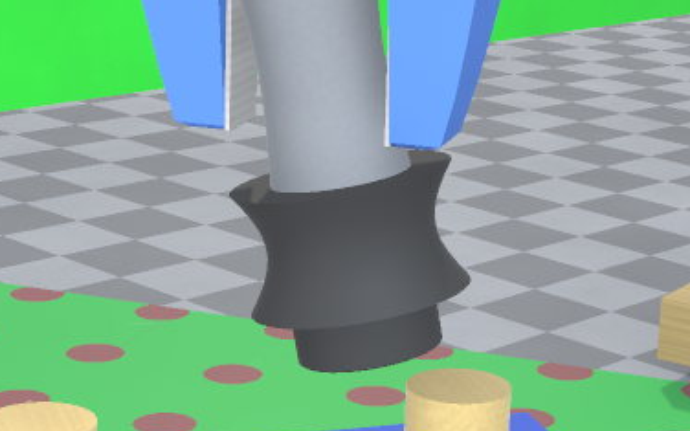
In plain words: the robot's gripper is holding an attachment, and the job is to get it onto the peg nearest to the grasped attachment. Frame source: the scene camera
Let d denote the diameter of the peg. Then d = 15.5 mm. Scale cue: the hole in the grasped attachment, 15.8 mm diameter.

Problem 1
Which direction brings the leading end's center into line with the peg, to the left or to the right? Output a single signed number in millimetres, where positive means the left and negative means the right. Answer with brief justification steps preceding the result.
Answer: Leading end at [370, 350], peg at [458, 385]
Gap along the axis ≈ 5.0 mm
Pushed straight on, it lands at [369, 382]
Its miss has a component of 89.1 px to the left
Scale that way ≈ 6.81 px/mm
Offset = 89.1 / 6.81 = 13.1 mm
Final answer: -13.1
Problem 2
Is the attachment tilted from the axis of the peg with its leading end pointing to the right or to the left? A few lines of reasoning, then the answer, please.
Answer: Leading end at [370, 350]
50 mm back along its center line: [312, 11]
If it were straight, that would be at [383, 10]
The difference has a component of 71.5 px to the left
At about 7.16 px/mm, that's 71.5 / 7.16 = 10.0 mm
Its tail end leans asin(10.0 / 50) = 12° that way, so its leading end points to the right
Final answer: right
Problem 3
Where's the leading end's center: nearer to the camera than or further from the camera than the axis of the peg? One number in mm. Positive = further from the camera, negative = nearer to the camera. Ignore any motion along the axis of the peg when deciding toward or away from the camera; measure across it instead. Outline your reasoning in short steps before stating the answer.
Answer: Leading end at [370, 350], peg at [458, 385]
Gap along the axis ≈ 5.0 mm
Pushed straight on, it lands at [369, 382]
Its miss has a component of 0.5 px nearer to the camera
Scale that way ≈ 2.3 px/mm
Offset = 0.5 / 2.3 = 0.2 mm
Final answer: -0.2
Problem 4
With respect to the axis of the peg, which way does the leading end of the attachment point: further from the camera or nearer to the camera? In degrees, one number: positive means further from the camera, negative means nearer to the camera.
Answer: -3
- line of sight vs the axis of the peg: 70 deg
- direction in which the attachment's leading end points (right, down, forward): [0.15, 0.97, 0.21]
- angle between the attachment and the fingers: 12 deg
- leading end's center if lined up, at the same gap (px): [460, 353]
